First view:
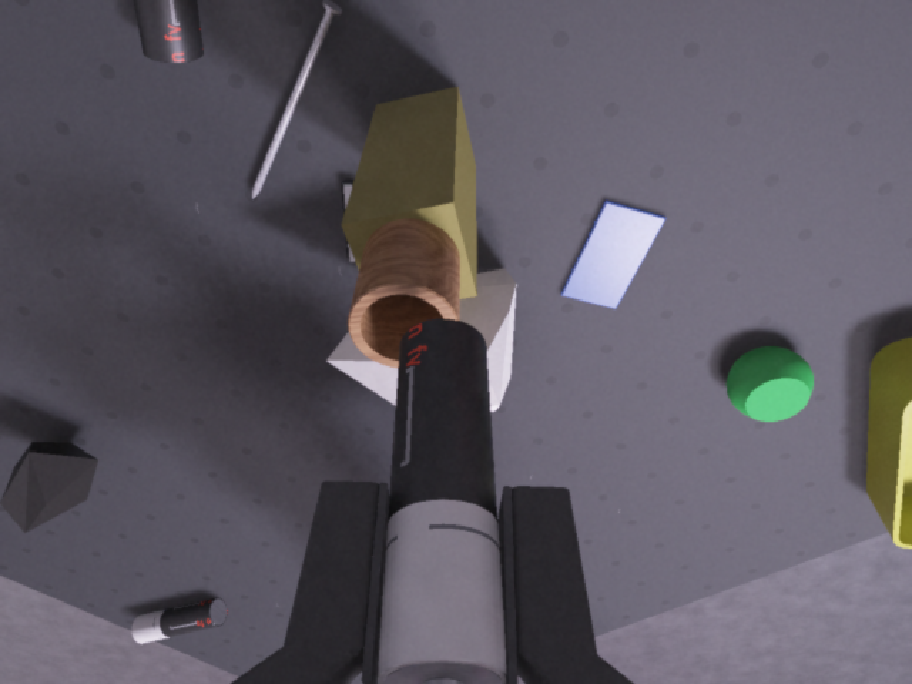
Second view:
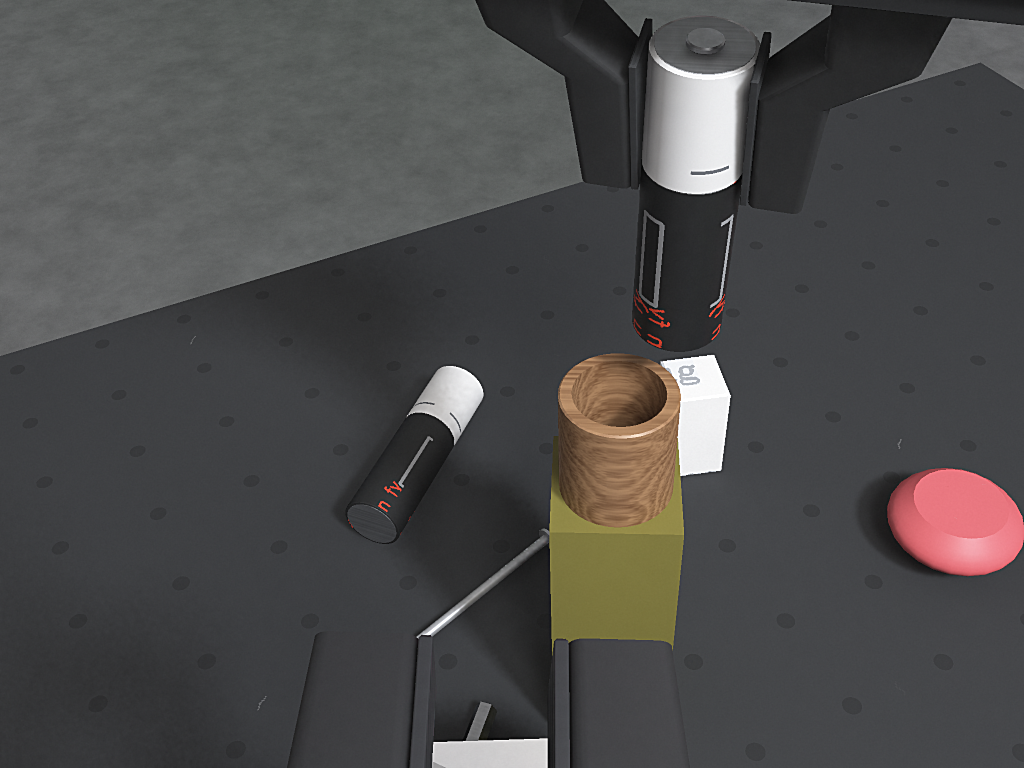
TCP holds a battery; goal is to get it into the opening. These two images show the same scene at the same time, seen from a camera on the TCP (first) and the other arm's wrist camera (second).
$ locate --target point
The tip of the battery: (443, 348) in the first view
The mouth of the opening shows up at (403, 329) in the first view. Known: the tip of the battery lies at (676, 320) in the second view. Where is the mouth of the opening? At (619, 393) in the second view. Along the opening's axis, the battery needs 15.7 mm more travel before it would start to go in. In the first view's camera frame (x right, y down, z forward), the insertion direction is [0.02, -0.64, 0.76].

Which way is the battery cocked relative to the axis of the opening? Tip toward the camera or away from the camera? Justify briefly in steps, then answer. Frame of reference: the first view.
Tip at (443, 348)
50 mm back along its center line: (442, 580)
If it were straight, that would be at (432, 565)
The difference has a component of 16.5 px away from the camera
At about 3.55 px/mm, that's 16.5 / 3.55 = 4.6 mm
Its back end leans asin(4.6 / 50) = 5° that way, so its tip points toward the camera
Answer: toward

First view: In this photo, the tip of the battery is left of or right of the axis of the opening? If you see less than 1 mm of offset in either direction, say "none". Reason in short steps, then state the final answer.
Tip at (443, 348), opening at (403, 329)
Gap along the axis ≈ 15.7 mm
Pushed straight in, it lands at (445, 303)
Its miss has a component of 39.6 px right
Scale that way ≈ 4.36 px/mm
Offset = 39.6 / 4.36 = 9.1 mm
Answer: right

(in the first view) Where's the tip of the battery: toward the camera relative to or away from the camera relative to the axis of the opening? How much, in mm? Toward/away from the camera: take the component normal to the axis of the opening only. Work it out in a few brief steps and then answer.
The first view: tip at (443, 348), opening at (403, 329)
The second view: tip at (676, 320), opening at (619, 393)
Let g be the gap along the axis, d the offset away from the first view's camera, and s the offset to the right in the first view
s ≈ 9.1 mm
In the first view it looks 3.0 mm out along the axis: 0.63 g + 0.77 d - 0.04 s = 3.0
In the second view it looks 15.3 mm out along the axis: 0.72 g - 0.66 d - 0.2 s = 15.3
Solving: g = 15.9 mm, d = -8.6 mm
Answer: toward, 8.6 mm
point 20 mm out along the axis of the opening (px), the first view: (395, 389)
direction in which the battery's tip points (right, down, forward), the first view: [-0.01, -0.72, 0.70]
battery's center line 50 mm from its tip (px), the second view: (697, 119)
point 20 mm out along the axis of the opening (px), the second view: (621, 320)
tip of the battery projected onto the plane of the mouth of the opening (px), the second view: (672, 376)

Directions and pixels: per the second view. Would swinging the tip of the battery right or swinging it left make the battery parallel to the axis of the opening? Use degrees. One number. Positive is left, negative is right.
-1
